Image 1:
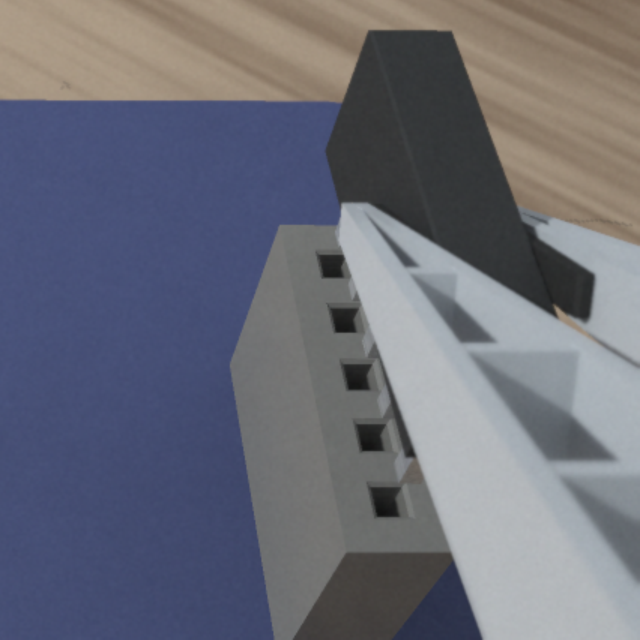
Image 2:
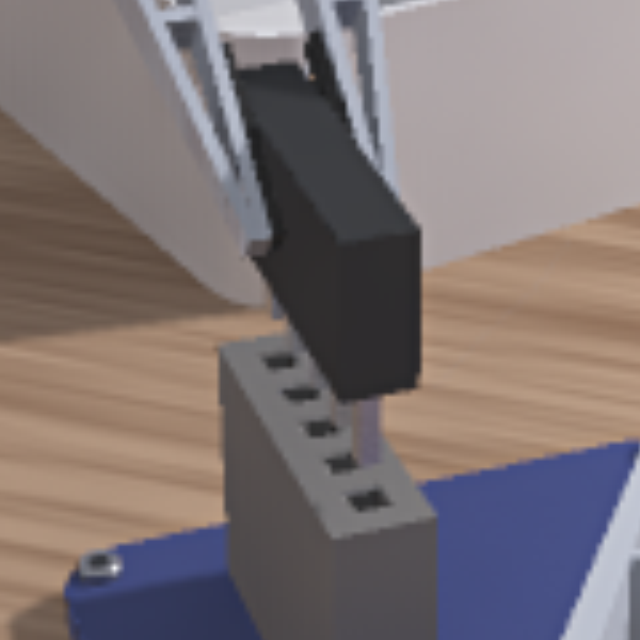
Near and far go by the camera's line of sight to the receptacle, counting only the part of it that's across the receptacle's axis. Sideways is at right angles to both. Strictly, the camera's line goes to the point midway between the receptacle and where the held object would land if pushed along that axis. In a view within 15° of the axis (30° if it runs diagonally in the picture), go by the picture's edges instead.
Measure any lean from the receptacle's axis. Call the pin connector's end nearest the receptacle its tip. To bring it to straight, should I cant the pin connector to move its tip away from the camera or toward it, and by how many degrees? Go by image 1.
Tip away from the camera, 2°
